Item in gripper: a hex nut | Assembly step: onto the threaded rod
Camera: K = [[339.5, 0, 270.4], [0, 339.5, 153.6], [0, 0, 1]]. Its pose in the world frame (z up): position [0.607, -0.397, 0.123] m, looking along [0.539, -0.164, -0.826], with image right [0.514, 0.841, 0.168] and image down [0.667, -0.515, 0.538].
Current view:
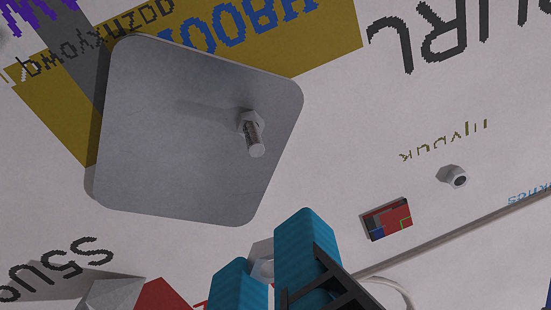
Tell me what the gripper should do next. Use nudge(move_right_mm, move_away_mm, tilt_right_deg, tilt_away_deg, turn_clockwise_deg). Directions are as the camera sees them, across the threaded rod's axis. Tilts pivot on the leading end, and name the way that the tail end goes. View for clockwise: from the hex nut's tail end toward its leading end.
nudge(3.1, -1.0, -2, 1, 0)
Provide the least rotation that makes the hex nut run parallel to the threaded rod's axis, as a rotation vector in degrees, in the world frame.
[2, 0, 0]
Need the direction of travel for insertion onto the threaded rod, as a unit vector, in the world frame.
[0.00, 0.00, -1.00]
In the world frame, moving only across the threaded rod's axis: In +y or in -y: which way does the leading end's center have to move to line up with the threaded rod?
+y
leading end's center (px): (268, 251)
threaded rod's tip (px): (256, 150)
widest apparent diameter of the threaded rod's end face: 17 px
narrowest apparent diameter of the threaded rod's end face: 14 px
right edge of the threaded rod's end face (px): (264, 148)
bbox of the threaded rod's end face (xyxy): [248, 143, 265, 157]
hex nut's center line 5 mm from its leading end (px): (272, 268)
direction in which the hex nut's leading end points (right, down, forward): [-0.19, -0.51, 0.84]
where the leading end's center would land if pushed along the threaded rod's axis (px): (248, 155)
